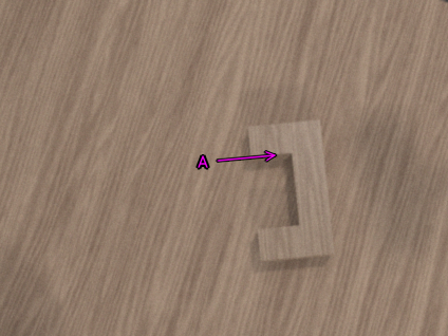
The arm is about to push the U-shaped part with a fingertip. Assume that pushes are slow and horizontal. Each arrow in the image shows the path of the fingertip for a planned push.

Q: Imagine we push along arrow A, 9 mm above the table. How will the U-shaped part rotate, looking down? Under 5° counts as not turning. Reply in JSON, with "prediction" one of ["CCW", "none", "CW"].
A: {"prediction": "CW"}
